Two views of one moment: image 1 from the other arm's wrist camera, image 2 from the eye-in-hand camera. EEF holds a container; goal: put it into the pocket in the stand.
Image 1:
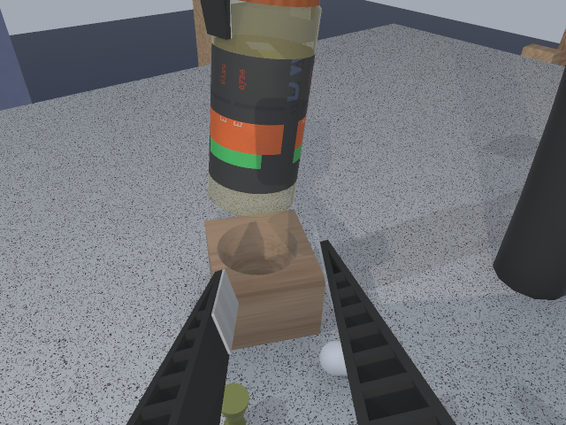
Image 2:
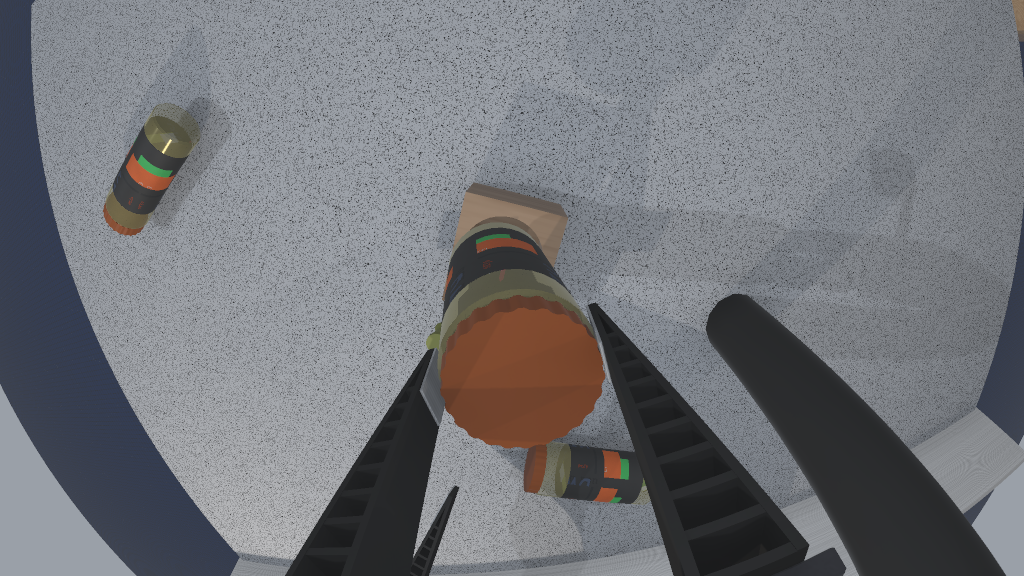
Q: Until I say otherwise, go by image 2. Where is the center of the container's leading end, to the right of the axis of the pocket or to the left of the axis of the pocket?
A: Left

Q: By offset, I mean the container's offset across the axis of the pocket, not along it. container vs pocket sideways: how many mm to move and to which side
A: 2.6 mm, right

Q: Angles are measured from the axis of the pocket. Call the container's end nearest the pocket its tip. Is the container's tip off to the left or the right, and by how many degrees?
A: The left, 6.4°

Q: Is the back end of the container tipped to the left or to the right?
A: right

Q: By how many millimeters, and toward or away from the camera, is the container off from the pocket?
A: 5.6 mm toward the camera.

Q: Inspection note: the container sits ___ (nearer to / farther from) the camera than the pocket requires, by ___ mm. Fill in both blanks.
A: Nearer to, 5.6 mm

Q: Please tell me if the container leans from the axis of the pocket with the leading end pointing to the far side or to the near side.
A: Far side

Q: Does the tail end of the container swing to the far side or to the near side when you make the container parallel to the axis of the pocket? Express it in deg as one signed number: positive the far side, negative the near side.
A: 2.2
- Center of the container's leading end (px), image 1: (251, 195)
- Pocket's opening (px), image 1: (257, 246)
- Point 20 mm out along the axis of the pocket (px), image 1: (257, 226)
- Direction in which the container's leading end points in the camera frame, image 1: [-0.11, 0.84, 0.53]
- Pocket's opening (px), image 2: (501, 257)
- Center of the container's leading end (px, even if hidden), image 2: (496, 268)
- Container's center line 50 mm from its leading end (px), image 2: (502, 294)
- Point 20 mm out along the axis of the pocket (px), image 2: (500, 264)
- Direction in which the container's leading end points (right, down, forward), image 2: [-0.12, -0.33, 0.93]
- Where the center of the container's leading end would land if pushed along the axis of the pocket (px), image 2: (499, 249)
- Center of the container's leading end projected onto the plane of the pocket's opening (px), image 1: (252, 242)
